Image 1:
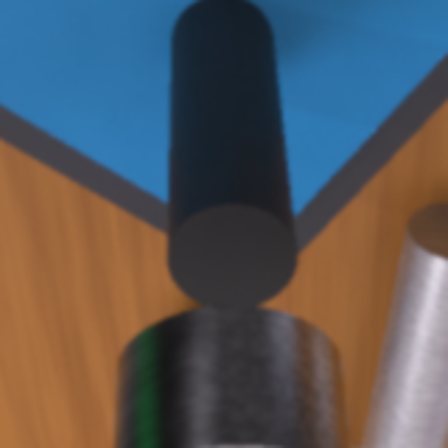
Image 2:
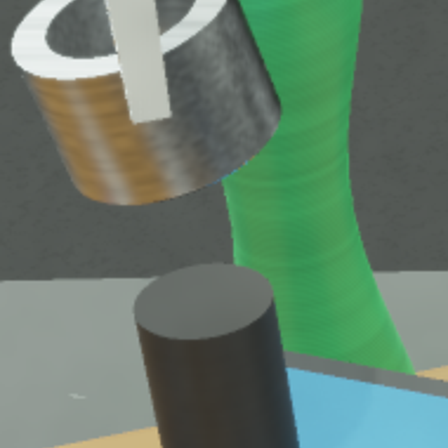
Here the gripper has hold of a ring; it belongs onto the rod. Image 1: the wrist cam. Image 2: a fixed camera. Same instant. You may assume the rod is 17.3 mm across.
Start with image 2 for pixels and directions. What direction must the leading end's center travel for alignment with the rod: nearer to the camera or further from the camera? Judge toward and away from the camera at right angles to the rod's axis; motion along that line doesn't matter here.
Nearer
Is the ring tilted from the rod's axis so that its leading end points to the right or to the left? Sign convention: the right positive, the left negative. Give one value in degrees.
11.4
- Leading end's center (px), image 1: [230, 374]
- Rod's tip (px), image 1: [232, 259]
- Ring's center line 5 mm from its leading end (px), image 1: [231, 410]
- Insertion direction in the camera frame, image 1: [-0.06, -0.71, 0.70]
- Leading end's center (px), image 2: [176, 140]
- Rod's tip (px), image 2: [203, 300]
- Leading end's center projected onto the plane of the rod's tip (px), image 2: [206, 296]
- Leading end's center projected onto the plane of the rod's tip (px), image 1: [225, 257]
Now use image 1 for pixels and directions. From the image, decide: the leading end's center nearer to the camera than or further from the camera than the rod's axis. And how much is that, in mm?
0.5 mm nearer
